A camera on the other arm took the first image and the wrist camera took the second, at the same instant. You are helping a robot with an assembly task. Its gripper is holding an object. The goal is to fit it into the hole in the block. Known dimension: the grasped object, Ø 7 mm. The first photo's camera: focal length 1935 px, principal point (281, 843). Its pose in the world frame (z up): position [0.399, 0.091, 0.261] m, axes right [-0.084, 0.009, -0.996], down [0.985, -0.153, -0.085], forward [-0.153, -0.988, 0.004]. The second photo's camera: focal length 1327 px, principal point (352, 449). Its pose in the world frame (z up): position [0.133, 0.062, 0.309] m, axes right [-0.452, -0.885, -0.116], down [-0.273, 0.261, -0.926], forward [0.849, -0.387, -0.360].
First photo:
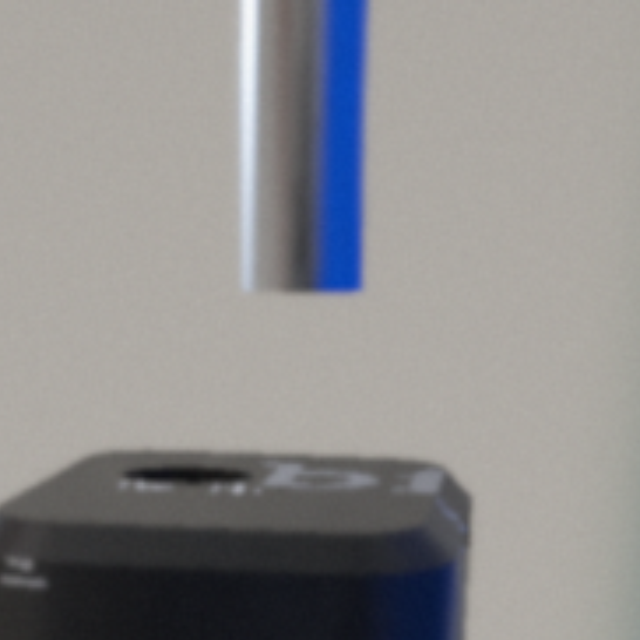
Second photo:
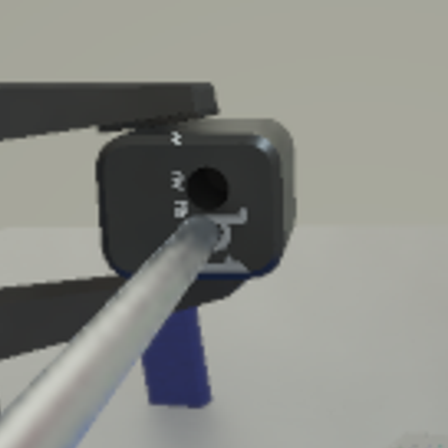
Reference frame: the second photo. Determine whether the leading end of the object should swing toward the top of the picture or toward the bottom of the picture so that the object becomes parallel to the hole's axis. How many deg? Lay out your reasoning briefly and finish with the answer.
Leading end at (199, 235)
50 mm back along its center line: (156, 289)
If it were straight, that would be at (155, 290)
The difference has a component of 2.0 px toward the top of the picture
At about 7.18 px/mm, that's 2.0 / 7.18 = 0.3 mm
Its back end leans asin(0.3 / 50) = 0° that way
So: 0°
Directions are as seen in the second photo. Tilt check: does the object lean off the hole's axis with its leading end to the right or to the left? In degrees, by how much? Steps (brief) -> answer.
Leading end at (199, 235)
50 mm back along its center line: (156, 289)
If it were straight, that would be at (155, 290)
The difference has a component of 0.7 px to the right
At about 7.24 px/mm, that's 0.7 / 7.24 = 0.1 mm
Its back end leans asin(0.1 / 50) = 0° that way
So: 0°
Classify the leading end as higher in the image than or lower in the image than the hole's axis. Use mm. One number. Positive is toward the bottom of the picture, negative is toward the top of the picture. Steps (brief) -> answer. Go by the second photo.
Leading end at (199, 235), hole at (207, 188)
Gap along the axis ≈ 10.8 mm
Pushed straight in, it lands at (207, 226)
Its miss has a component of 37.5 px toward the bottom of the picture
Scale that way ≈ 5.58 px/mm
Offset = 37.5 / 5.58 = 6.7 mm
So: 6.7
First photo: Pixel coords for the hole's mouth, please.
(187, 475)
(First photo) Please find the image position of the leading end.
(302, 290)
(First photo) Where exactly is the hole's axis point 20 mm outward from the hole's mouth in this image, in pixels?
(188, 117)
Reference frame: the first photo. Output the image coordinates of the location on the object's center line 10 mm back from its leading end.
(305, 104)
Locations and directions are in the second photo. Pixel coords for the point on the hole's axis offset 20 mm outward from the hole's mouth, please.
(193, 203)
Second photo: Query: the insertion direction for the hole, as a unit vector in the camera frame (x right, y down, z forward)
[0.01, -0.31, 0.95]
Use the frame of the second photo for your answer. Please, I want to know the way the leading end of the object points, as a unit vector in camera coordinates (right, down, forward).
[0.01, -0.30, 0.95]
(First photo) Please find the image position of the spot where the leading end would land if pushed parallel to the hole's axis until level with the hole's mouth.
(298, 480)
